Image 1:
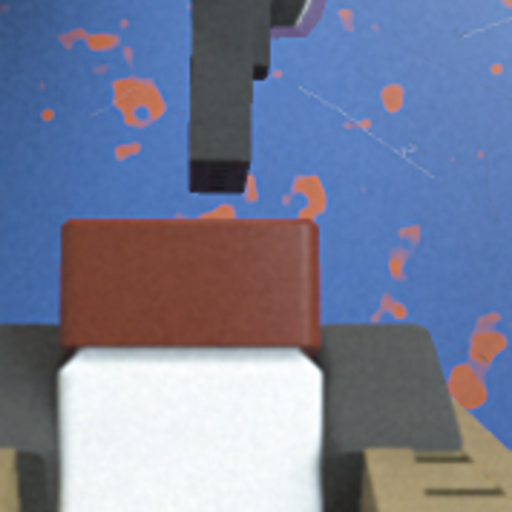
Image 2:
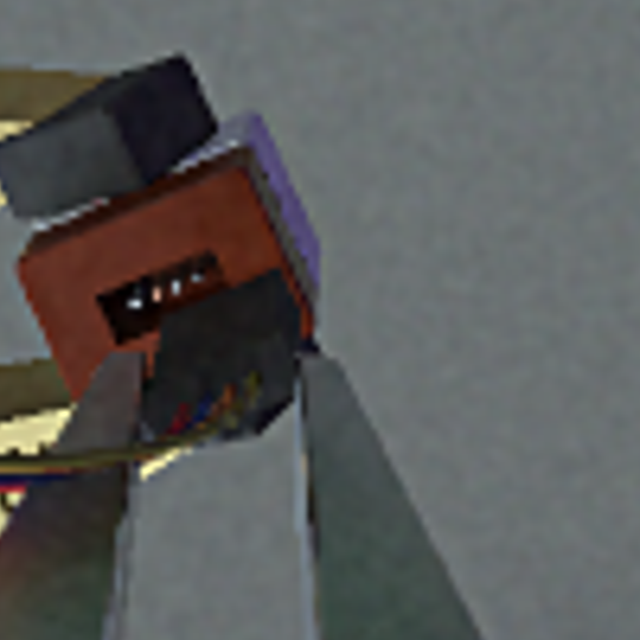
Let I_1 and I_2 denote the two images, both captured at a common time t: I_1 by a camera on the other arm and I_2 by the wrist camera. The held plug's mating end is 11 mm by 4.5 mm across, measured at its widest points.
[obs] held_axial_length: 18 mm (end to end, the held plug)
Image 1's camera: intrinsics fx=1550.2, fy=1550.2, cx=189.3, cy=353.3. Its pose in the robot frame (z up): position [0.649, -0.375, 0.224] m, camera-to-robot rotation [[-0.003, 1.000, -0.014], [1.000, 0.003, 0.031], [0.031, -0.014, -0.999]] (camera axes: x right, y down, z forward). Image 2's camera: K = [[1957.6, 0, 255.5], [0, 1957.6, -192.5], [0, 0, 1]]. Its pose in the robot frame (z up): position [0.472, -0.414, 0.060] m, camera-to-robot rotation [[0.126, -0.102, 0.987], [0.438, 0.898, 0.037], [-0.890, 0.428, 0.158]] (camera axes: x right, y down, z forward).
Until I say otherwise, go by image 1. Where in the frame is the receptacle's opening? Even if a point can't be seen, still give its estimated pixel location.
(189, 247)
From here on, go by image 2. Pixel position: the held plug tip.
(233, 313)
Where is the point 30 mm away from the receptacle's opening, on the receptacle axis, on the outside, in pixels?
(123, 424)
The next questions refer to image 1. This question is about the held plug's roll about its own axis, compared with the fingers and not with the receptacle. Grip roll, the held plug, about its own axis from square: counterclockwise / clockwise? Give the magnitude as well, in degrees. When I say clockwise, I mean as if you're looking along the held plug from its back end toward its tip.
27° counterclockwise
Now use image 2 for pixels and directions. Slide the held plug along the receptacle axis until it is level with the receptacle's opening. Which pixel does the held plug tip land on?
(237, 291)
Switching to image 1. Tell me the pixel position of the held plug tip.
(217, 179)
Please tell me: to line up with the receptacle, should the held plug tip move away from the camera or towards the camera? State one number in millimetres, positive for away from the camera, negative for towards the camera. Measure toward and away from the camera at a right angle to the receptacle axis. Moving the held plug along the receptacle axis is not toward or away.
-6
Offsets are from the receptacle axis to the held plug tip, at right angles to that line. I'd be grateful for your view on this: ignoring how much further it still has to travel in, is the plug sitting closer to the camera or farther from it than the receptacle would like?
farther
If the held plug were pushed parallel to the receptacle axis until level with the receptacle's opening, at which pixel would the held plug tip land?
(218, 260)
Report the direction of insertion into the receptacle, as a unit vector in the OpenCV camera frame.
[0.00, 1.00, -0.09]
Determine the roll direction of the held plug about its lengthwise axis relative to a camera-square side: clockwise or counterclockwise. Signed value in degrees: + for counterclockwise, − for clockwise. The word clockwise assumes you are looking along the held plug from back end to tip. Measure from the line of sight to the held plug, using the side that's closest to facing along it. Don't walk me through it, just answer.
1
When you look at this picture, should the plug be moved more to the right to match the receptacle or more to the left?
left
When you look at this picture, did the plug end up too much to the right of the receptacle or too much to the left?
right
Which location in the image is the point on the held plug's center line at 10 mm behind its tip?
(220, 50)
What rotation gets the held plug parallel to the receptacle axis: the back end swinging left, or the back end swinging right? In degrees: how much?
1° left
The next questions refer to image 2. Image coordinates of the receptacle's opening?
(164, 296)
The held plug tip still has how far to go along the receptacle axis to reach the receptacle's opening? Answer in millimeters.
6 mm
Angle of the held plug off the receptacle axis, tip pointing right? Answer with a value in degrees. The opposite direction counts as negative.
-1
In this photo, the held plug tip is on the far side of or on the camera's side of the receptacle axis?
Camera's side
